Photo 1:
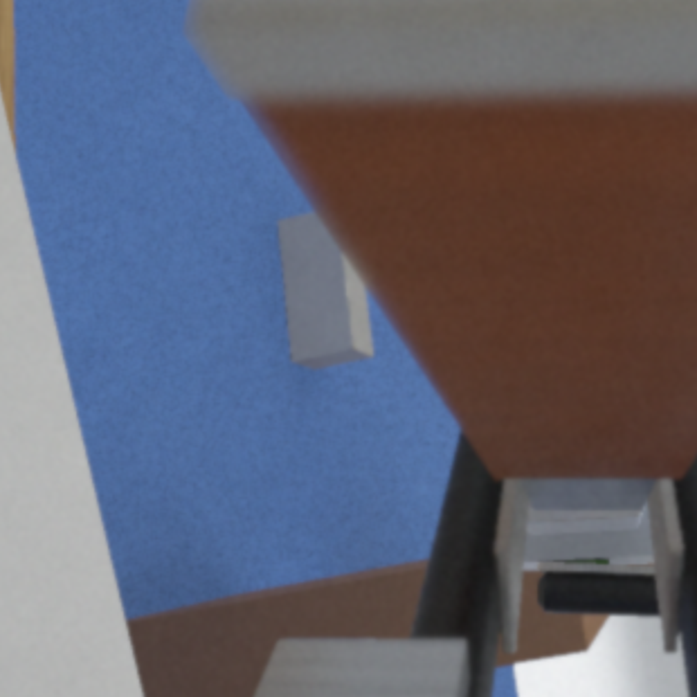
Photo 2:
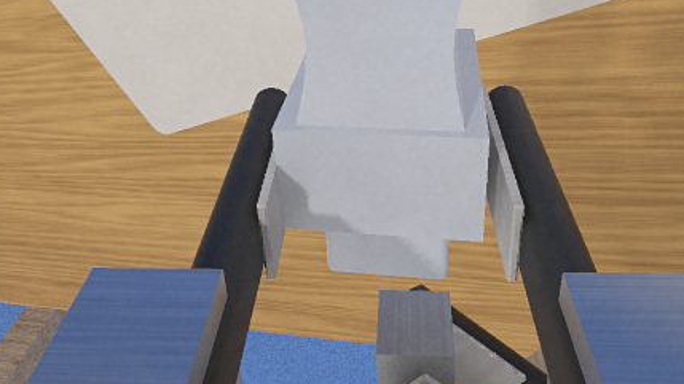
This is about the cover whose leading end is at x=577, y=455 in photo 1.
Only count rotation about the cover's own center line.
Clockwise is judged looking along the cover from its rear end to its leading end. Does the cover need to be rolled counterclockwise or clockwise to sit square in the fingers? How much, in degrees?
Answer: Counterclockwise, 5°

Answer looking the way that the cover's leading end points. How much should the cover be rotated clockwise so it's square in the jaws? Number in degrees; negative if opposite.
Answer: -5

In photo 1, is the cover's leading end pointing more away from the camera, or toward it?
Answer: Toward

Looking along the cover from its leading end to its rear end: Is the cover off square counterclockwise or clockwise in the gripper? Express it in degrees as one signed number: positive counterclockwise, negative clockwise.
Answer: 5

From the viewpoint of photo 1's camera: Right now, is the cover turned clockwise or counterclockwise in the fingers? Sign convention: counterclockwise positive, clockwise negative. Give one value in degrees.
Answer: 5

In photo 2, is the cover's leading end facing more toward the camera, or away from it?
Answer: Away
